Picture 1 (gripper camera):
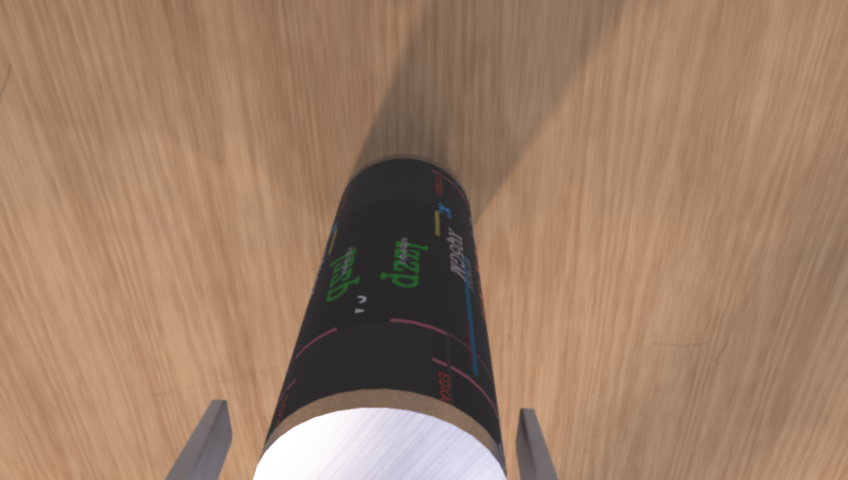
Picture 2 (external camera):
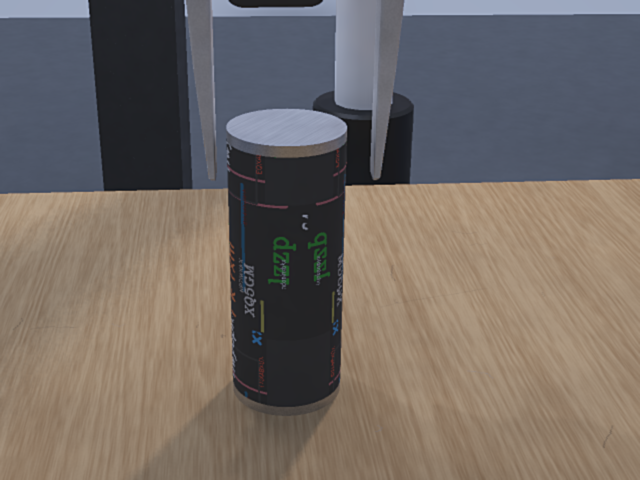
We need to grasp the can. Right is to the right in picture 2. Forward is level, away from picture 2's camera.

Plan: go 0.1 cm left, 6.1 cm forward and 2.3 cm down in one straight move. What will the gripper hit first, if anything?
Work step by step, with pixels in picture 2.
Path of the gripper's tip: [294, 175] to [294, 175]
Height above the table: 11.0 cm to 8.8 cm
Nothing is in the way.
Answer: Nothing
